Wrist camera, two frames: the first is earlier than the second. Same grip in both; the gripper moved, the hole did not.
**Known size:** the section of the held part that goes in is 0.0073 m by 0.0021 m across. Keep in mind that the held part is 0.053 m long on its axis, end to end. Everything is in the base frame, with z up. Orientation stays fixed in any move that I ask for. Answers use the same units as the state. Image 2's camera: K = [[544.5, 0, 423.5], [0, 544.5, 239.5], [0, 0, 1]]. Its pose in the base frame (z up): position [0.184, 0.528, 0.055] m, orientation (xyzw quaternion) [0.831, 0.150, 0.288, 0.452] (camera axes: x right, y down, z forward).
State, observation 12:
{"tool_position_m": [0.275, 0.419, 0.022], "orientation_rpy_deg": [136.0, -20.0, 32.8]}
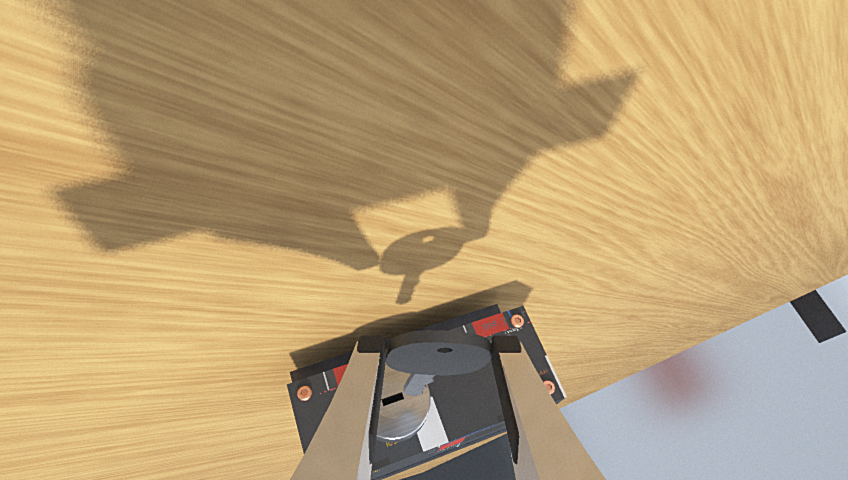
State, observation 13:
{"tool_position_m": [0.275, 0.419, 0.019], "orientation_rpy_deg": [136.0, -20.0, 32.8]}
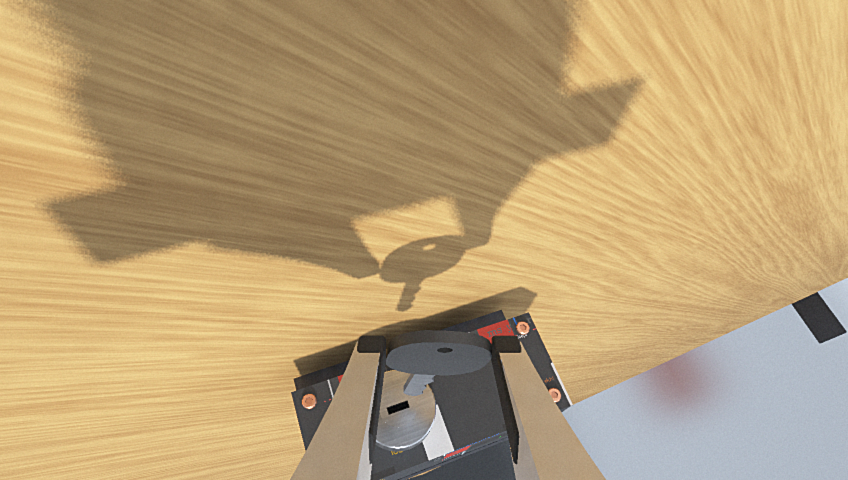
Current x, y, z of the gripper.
[0.275, 0.419, 0.019]

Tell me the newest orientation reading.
[136.0, -20.0, 32.8]

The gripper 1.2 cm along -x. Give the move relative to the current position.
[-0.012, 0.000, 0.000]

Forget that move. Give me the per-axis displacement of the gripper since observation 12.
[0.000, 0.000, -0.003]
